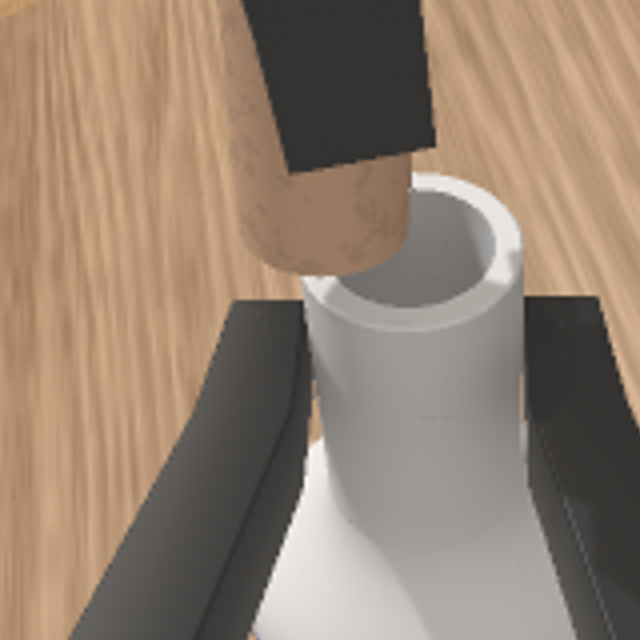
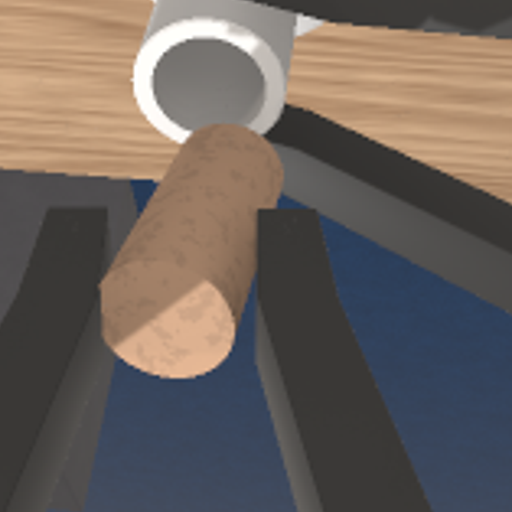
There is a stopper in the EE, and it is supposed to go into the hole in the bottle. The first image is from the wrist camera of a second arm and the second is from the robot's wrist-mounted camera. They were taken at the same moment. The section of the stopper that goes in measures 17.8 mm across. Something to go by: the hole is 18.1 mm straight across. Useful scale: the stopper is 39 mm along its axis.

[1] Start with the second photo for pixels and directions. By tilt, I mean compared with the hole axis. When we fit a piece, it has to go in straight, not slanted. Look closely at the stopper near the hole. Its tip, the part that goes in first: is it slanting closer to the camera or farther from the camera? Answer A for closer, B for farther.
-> B
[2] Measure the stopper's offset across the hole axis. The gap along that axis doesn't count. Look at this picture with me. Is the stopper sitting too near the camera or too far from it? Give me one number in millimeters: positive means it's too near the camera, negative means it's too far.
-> -8.2 mm
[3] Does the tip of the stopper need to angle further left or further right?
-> Further left
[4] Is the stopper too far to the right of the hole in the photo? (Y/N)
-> Y
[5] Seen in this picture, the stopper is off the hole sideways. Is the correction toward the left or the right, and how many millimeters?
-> Toward the left, 6.0 mm
